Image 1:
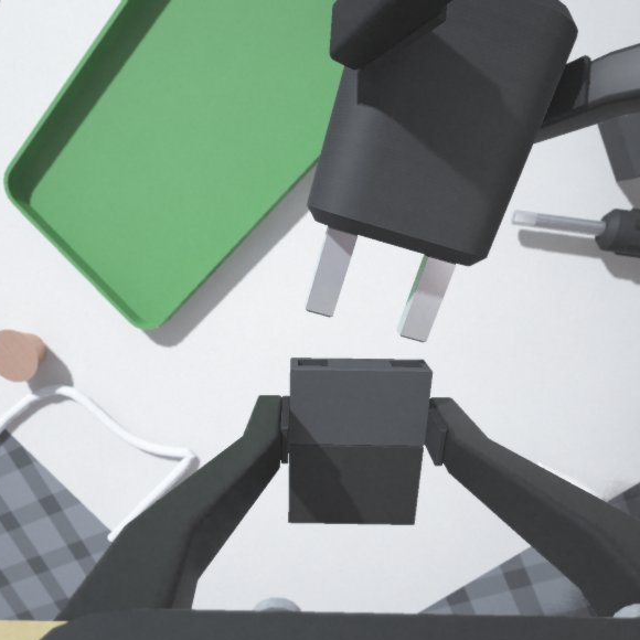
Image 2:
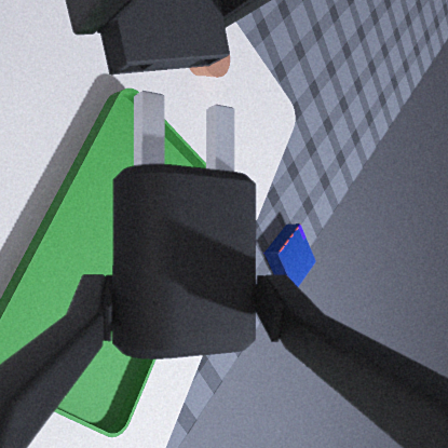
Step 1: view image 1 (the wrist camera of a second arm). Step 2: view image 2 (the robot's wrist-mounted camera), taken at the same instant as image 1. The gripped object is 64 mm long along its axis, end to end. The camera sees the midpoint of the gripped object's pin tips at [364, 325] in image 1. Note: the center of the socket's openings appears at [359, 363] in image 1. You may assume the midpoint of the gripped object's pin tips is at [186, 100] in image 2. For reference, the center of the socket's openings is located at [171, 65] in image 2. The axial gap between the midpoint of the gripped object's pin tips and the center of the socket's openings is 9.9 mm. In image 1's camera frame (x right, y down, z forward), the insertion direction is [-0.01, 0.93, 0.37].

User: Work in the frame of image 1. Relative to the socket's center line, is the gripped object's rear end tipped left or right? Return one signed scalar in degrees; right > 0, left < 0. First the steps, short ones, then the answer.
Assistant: Tip at [364, 325]
50 mm back along its center line: [448, 77]
If it were straight, that would be at [381, 66]
The difference has a component of 68.5 px right
At about 5.4 px/mm, that's 68.5 / 5.4 = 12.7 mm
Its rear end leans asin(12.7 / 50) = 15° that way, so its tip points left
Final answer: 15
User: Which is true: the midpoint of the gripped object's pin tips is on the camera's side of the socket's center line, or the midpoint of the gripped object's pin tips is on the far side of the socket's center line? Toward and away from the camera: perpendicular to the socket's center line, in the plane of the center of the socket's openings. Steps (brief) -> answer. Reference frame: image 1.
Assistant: Image 1: tip at [364, 325], socket at [359, 363]
Image 2: tip at [186, 100], socket at [171, 65]
Let g be the gap along the axis, d the offset away from image 1's camera, and s the offset to the right in image 1
s ≈ 0.6 mm
In image 1 it looks 8.5 mm out along the axis: 0.95 g + 0.31 d = 8.5
In image 2 it looks 1.8 mm across the axis (right is positive): -0.73 d - 0.68 s = 1.8
Solving: g = 9.9 mm, d = -3.0 mm
Final answer: camera's side
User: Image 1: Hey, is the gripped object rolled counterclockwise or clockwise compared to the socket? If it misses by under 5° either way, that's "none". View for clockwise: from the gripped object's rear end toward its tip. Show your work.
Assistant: Across its tip, its midline runs from [304, 309] to [423, 341]
Matched to the socket, that would run from [304, 308] to [423, 341]
So it's rolled about 2° counterclockwise
Final answer: none
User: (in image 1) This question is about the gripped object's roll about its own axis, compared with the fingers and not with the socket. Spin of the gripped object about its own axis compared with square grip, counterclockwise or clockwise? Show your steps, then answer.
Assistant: Across its tip, its midline runs from [304, 309] to [423, 341]
Square in the fingers, that would run from [313, 318] to [409, 331]
So it's rolled about 28° clockwise
Final answer: clockwise
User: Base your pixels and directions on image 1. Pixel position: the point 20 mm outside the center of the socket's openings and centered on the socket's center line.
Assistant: [364, 278]
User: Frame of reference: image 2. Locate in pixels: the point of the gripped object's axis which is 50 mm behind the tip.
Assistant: [185, 296]
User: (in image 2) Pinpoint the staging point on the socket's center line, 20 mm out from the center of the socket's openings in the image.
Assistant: [187, 142]
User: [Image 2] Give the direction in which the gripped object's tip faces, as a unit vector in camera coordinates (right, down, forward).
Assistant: [0.00, -1.00, -0.01]
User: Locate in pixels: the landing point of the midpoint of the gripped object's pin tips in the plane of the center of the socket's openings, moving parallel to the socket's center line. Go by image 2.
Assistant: [178, 60]
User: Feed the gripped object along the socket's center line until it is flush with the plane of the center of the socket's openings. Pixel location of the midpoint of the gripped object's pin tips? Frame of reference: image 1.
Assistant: [361, 367]
